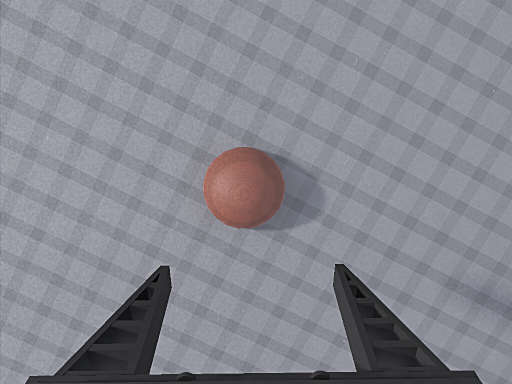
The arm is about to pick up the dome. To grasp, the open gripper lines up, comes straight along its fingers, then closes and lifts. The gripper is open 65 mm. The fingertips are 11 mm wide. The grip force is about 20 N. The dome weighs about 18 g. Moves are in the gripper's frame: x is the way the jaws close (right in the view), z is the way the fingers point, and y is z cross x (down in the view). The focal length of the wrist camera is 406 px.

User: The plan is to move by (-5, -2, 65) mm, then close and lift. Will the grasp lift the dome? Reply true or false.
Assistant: false

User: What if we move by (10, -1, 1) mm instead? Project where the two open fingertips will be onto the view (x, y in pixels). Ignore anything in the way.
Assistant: (196, 274) and (358, 272)

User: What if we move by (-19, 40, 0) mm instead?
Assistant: (136, 351) and (284, 349)

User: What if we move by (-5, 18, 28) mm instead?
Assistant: (173, 272) and (309, 270)

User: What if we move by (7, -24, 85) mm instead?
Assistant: (206, 148) and (321, 147)
